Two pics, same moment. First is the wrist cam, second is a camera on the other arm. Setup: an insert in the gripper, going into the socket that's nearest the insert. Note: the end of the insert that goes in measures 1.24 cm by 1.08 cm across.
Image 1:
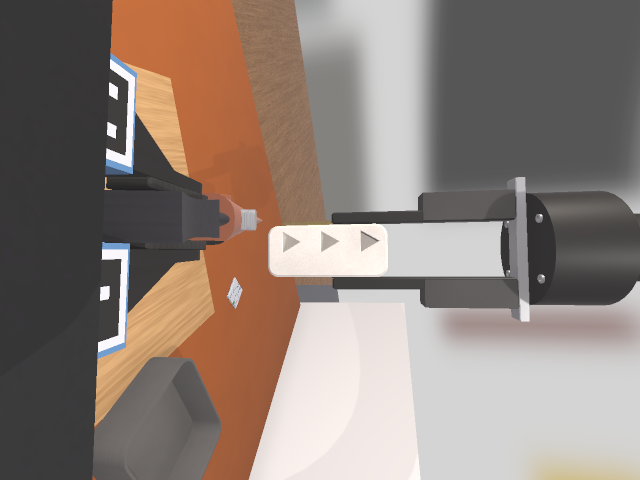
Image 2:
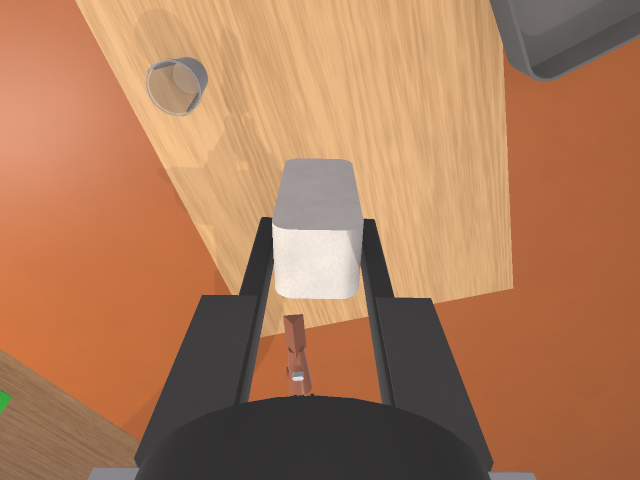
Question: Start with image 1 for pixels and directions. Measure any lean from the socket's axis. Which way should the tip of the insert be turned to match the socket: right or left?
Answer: Right
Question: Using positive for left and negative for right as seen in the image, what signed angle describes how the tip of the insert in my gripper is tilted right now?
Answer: 8°
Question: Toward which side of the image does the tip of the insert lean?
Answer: Left
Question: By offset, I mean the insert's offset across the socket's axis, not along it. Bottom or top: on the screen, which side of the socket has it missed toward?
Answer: top
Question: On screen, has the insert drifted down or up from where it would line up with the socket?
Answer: Up
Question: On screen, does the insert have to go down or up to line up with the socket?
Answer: Down
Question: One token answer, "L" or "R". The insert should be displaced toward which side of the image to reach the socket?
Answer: R
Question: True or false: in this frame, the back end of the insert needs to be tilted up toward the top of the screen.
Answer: True
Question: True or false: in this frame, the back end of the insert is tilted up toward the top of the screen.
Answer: False
